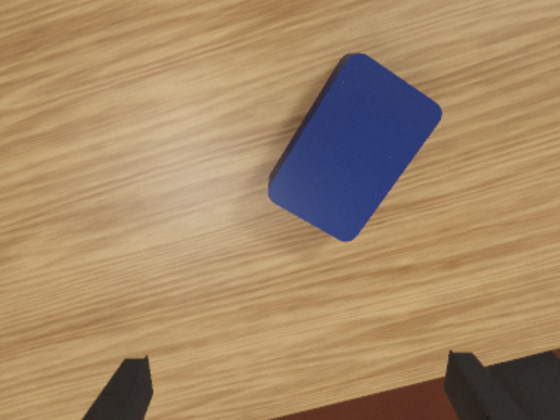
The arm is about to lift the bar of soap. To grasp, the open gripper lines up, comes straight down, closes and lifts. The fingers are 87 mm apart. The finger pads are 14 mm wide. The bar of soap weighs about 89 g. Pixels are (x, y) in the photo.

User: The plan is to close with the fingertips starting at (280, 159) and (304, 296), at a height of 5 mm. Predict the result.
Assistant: A finger hits the bar of soap on the way in.
